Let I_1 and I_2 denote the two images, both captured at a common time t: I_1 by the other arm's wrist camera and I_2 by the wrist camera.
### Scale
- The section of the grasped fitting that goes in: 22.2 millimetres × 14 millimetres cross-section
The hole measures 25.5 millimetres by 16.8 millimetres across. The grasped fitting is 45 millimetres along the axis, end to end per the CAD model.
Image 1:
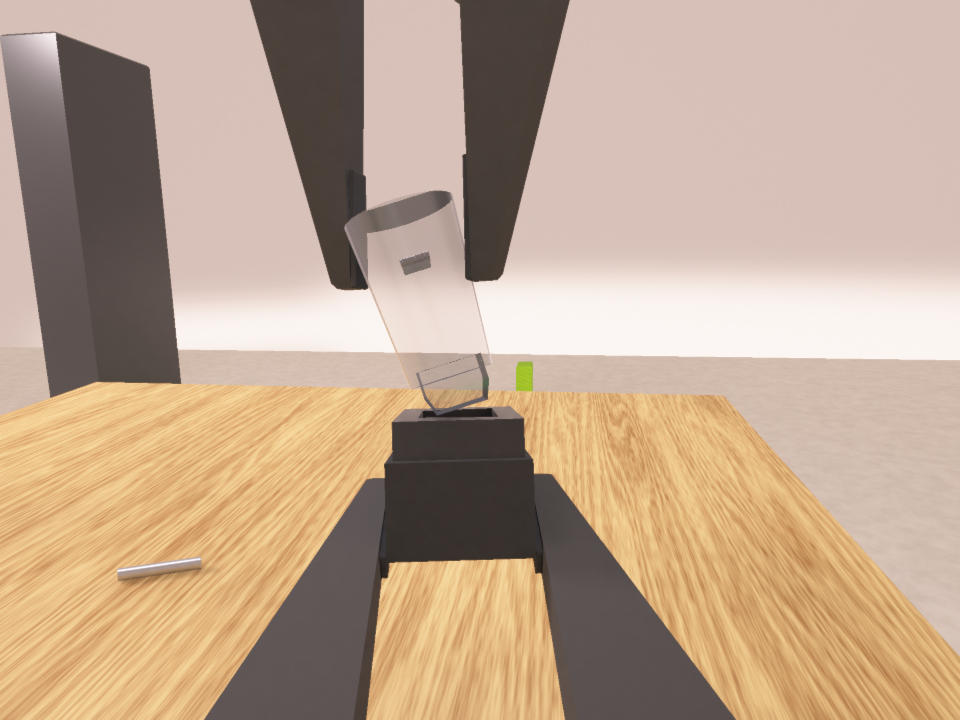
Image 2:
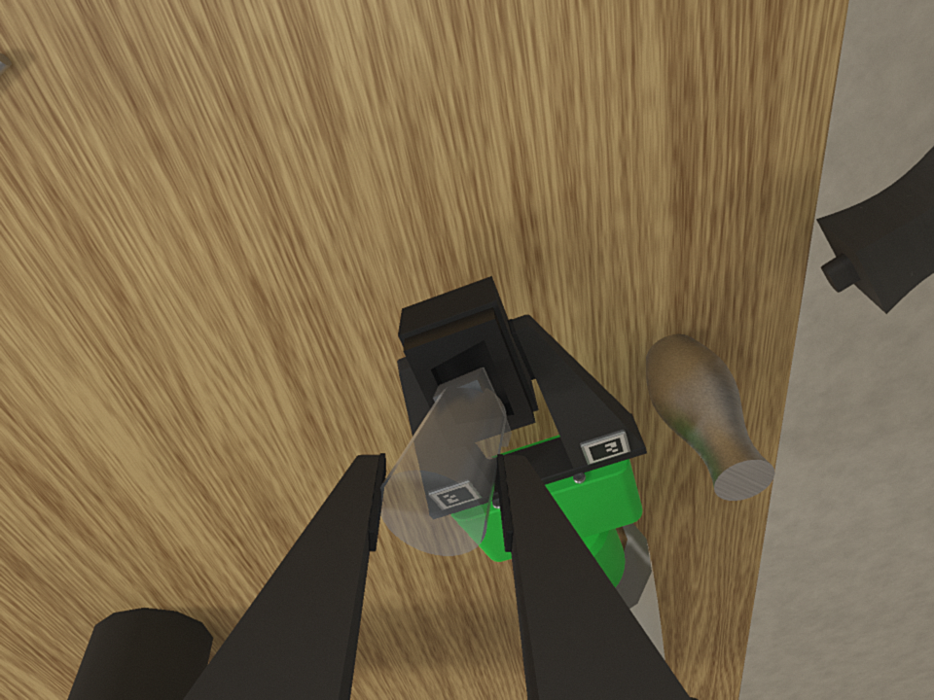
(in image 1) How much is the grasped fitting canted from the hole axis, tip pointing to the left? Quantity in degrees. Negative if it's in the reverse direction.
-16.4
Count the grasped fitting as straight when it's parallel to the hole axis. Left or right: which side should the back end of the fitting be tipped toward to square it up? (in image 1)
Right
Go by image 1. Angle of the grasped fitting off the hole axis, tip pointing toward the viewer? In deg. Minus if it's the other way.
+0.3
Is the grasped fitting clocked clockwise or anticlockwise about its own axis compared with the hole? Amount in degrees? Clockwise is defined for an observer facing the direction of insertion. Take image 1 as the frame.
anticlockwise, 1.5°
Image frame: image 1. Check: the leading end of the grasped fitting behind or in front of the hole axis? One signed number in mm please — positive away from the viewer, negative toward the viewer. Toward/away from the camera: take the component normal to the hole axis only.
-2.3
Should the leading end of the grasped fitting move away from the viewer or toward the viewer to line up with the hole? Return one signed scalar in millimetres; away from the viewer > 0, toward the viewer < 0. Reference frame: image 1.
+2.3
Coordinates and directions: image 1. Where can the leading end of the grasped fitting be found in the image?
x=461, y=405
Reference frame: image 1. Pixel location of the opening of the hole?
x=457, y=413
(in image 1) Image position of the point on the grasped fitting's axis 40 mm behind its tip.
x=405, y=234
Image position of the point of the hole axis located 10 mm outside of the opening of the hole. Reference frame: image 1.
x=456, y=368
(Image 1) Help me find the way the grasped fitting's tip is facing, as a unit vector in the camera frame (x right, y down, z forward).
[0.31, 0.95, -0.01]
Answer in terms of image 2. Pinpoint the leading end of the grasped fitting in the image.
x=477, y=397
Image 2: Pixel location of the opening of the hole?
x=471, y=388
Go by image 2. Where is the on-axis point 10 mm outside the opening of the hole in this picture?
x=472, y=407
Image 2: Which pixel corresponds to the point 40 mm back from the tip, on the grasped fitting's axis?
x=437, y=499
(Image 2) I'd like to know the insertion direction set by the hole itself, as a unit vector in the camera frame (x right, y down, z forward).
[-0.02, -0.44, 0.90]
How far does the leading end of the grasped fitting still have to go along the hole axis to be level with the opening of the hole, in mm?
1.8 mm
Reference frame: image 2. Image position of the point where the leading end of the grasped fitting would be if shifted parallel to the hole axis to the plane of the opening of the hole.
x=476, y=393
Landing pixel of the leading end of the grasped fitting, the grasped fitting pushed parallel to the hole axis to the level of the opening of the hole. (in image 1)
x=461, y=413
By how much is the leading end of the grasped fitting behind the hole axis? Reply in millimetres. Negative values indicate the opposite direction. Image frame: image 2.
+2.0
